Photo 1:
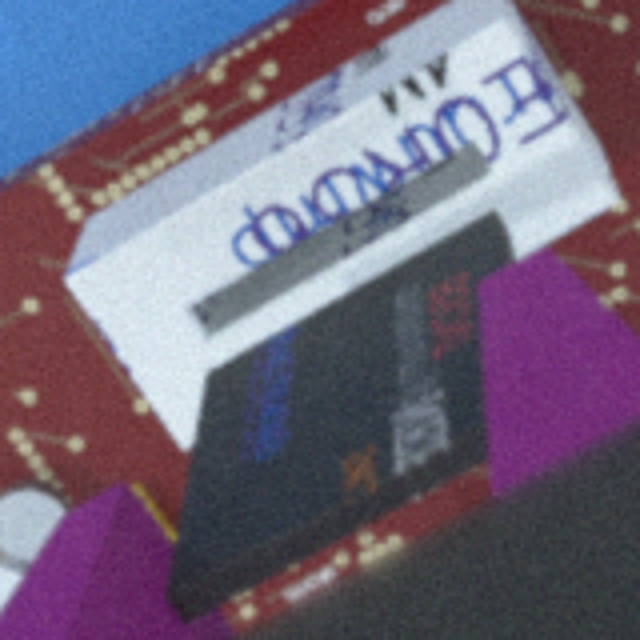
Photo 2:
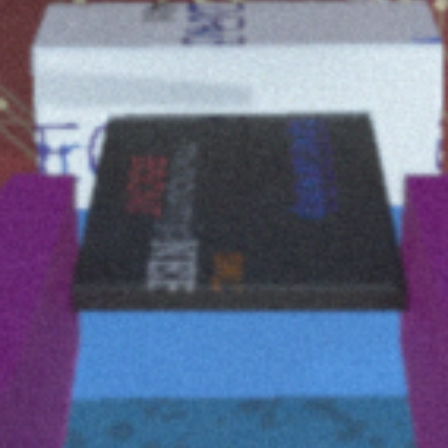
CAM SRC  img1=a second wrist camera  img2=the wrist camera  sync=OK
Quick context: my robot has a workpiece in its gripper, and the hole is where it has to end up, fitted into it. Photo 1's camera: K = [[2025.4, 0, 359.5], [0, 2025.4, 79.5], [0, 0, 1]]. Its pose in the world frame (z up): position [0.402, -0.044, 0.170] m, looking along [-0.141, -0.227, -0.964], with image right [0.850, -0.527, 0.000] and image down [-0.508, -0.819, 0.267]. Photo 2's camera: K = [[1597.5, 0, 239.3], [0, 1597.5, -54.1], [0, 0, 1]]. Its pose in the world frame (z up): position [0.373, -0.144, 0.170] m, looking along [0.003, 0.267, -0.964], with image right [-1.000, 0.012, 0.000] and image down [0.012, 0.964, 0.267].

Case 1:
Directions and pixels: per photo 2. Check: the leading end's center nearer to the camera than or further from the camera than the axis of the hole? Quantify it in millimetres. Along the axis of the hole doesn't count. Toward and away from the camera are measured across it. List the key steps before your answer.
Photo 2: leading end at [239, 130], hole at [238, 129]
Photo 1: leading end at [356, 301], hole at [340, 241]
Let g be the gap along the axis, d the offset away from photo 2's camera, and s the offset to the right in photo 2
s ≈ 0.1 mm
In photo 2 it looks 0.1 mm out along the axis: 0.37 g + 0.93 d = 0.1
In photo 1 it looks 4.2 mm out along the axis: 0.34 g - 0.79 d + 0.51 s = 4.2
Solving: g = 6.5 mm, d = -2.5 mm
Answer: 2.5 mm nearer
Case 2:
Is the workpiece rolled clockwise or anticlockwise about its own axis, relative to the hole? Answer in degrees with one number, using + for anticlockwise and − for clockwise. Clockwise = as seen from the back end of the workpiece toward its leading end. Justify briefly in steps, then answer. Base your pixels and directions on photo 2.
Across its leading end, its midline runs from [106, 130] to [372, 130]
Matched to the hole, that would run from [106, 131] to [372, 129]
So it's rolled about 1° clockwise
Answer: -1
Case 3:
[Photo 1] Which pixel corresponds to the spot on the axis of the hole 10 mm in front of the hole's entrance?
[339, 291]
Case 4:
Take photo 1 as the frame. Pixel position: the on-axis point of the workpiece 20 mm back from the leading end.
[355, 422]
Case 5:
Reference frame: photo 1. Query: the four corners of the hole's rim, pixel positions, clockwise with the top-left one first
[189, 308], [475, 141], [495, 173], [210, 339]
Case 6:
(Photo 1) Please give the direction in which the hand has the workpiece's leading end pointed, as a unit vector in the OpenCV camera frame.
[0.00, -0.27, 0.96]
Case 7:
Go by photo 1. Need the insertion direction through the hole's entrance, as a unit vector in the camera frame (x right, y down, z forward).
[0.00, -0.27, 0.96]
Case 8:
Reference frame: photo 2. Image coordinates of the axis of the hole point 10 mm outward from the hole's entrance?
[238, 171]
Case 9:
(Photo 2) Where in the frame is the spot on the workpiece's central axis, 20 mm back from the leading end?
[239, 227]
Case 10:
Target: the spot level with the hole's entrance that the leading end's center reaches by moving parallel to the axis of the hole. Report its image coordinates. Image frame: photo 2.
[239, 104]
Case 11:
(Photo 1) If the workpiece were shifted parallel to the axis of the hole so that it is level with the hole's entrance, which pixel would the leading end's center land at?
[356, 269]
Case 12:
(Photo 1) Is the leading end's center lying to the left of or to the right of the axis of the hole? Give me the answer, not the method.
right
